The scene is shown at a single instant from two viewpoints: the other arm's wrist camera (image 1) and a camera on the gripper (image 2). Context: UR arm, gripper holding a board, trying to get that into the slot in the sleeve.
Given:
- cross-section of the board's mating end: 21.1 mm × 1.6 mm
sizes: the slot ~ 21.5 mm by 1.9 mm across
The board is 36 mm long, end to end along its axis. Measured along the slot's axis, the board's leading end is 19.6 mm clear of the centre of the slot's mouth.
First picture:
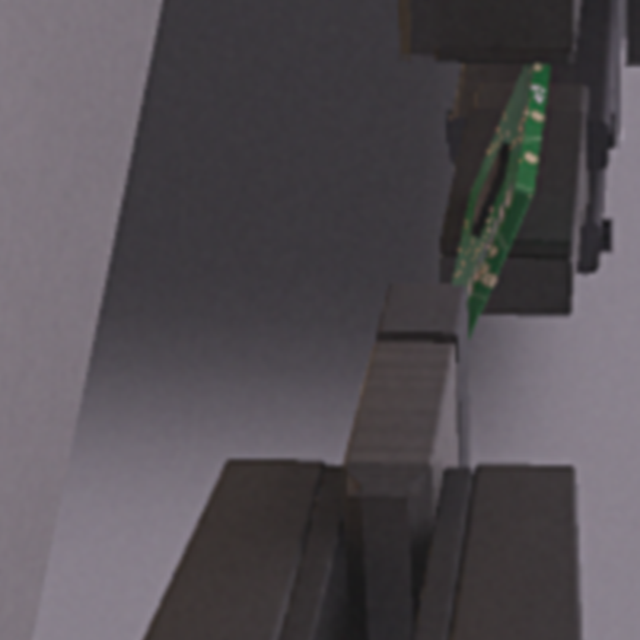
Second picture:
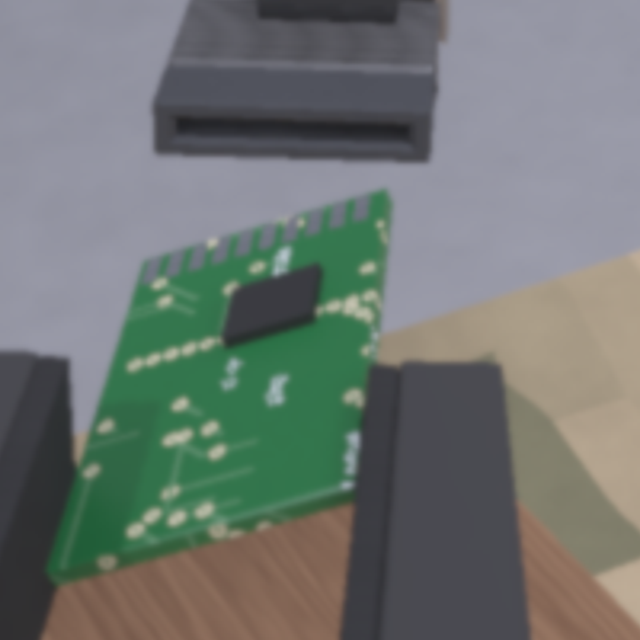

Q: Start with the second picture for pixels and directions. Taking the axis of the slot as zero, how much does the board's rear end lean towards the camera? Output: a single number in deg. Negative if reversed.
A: 0
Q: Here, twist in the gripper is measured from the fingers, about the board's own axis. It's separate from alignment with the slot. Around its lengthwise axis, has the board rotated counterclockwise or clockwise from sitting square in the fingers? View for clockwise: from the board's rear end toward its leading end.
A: counterclockwise
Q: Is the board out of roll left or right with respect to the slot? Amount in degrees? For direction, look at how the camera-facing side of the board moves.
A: 21° left
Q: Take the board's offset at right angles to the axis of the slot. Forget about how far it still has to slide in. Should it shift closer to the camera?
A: No
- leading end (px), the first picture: (481, 289)
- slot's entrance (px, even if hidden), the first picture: (432, 420)
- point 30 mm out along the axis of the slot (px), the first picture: (469, 231)
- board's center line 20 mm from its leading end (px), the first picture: (500, 182)
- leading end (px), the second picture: (268, 230)
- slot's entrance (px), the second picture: (292, 133)
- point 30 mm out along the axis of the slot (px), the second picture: (251, 329)
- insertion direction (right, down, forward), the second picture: [-0.04, -0.39, 0.92]
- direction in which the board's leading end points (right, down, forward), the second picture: [-0.04, -0.39, 0.92]
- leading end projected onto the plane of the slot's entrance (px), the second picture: (293, 113)
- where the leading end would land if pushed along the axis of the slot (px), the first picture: (459, 420)
